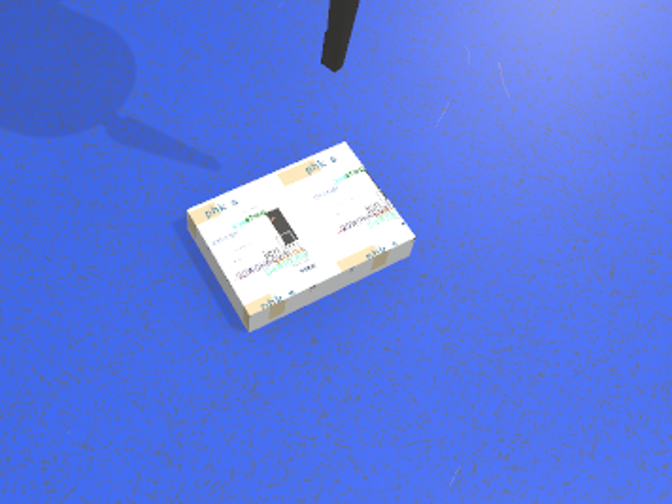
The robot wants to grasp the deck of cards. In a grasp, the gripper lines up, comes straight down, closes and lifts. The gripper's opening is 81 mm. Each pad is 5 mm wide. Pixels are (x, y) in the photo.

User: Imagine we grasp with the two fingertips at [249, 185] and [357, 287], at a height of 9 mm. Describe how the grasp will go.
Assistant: It's held firmly, and lifts cleanly.
